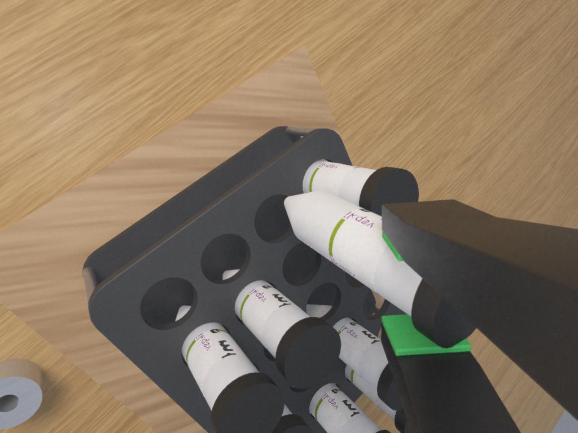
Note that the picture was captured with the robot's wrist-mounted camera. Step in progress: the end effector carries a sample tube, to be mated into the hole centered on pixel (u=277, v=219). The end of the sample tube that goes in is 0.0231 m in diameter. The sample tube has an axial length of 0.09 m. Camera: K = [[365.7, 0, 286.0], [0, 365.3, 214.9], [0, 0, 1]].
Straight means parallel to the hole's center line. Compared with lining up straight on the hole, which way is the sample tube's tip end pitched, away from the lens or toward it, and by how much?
Toward the lens, 3°
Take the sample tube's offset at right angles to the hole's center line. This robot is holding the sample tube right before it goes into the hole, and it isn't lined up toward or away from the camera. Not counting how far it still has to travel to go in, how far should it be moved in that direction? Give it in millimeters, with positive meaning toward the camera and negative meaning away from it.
-5 mm
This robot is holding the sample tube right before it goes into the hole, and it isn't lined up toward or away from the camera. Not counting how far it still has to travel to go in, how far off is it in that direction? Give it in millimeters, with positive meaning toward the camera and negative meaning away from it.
+5 mm
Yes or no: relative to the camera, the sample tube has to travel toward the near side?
No
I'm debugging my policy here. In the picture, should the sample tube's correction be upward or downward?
Downward
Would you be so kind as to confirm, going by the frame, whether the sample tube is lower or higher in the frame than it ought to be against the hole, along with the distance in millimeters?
Higher, 10 mm
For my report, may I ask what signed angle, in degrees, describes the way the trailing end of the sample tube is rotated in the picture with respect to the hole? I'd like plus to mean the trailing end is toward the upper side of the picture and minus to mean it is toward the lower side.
-5°
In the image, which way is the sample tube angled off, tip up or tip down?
Tip up
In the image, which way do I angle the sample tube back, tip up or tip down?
Tip down
